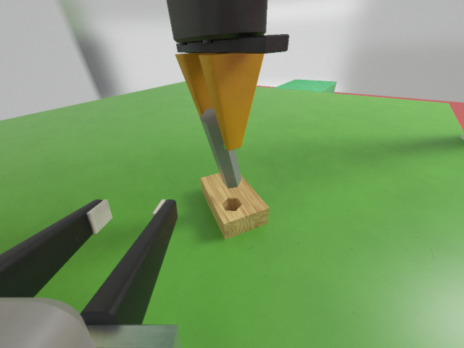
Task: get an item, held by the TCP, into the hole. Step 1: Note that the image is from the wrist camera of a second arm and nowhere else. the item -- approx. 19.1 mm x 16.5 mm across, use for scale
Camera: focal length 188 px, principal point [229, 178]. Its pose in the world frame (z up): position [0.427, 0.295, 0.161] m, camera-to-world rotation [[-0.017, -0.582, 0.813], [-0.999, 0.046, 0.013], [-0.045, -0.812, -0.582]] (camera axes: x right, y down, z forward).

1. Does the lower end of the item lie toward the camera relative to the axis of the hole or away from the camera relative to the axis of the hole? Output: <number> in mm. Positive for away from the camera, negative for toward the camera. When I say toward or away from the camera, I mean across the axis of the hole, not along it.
10.2
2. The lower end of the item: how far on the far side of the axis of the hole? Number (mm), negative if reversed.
10.2
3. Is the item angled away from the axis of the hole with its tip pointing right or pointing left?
right
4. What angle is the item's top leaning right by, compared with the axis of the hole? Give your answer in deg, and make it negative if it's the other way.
-8
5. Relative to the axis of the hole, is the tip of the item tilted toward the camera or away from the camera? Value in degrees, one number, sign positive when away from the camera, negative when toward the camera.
19
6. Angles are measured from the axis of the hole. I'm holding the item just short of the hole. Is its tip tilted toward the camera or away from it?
Away from the camera.
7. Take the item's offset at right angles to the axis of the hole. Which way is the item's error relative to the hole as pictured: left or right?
Right
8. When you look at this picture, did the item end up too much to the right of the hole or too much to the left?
right
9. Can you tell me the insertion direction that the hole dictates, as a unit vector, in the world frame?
[0.00, 0.00, -1.00]
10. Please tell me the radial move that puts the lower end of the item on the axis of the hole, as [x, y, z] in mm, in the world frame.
[-10.2, 2.2, 0.0]
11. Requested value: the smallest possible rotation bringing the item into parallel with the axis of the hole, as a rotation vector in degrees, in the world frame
[8, 19, 0]
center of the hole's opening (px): [231, 203]
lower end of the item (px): [232, 181]
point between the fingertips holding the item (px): [223, 142]
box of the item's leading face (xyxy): [223, 174, 241, 188]
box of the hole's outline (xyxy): [221, 197, 240, 210]
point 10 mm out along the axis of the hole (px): [230, 196]
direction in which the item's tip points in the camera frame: [0.17, 0.57, 0.80]
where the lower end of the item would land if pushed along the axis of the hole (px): [233, 197]
